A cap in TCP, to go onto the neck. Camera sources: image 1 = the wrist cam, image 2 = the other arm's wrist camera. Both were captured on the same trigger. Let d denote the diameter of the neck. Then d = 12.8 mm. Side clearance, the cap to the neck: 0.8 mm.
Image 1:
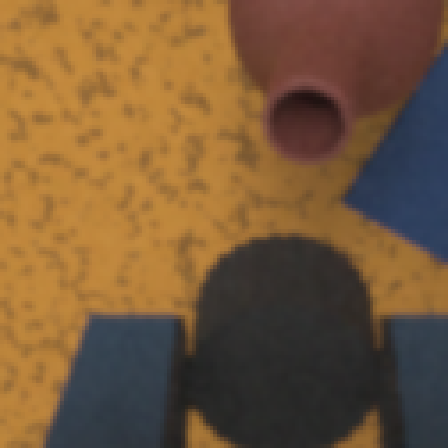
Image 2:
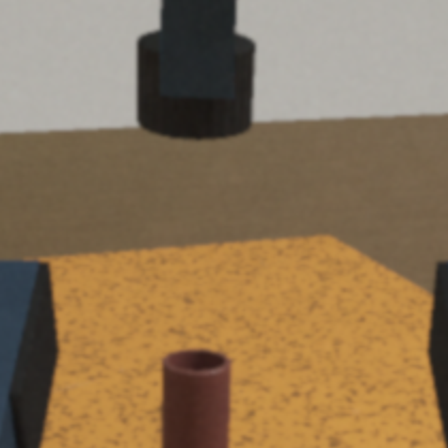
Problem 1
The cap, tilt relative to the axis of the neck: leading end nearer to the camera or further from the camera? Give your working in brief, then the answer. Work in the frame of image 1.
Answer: Leading end at (283,311)
10 mm back along its center line: (283,364)
If it were straight, that would be at (271,364)
The difference has a component of 3.0 px nearer to the camera
At about 7.78 px/mm, that's 3.0 / 7.78 = 0.4 mm
Its back end leans asin(0.4 / 10) = 2° that way, so its leading end points further from the camera
Answer: Further

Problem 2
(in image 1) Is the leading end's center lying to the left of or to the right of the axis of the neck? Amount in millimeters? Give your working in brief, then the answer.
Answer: Leading end at (283,311), neck at (306,123)
Gap along the axis ≈ 44.3 mm
Pushed straight on, it lands at (324,132)
Its miss has a component of 19.4 px to the right
Scale that way ≈ 7.26 px/mm
Offset = 19.4 / 7.26 = 2.7 mm
Answer: 2.7 mm right

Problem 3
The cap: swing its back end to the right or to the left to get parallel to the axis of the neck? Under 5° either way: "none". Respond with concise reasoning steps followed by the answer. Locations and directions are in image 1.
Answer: Leading end at (283,311)
10 mm back along its center line: (283,364)
If it were straight, that would be at (271,364)
The difference has a component of 11.8 px to the right
At about 9.66 px/mm, that's 11.8 / 9.66 = 1.2 mm
Its back end leans asin(1.2 / 10) = 7° that way, so its leading end points to the left
Answer: Left
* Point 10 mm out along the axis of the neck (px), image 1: (298,157)
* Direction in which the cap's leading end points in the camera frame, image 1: [0.00, -0.60, 0.80]
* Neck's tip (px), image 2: (196,360)
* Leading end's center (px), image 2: (194,122)
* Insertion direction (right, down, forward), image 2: [-0.03, 0.94, 0.34]
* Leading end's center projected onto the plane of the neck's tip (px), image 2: (190,365)
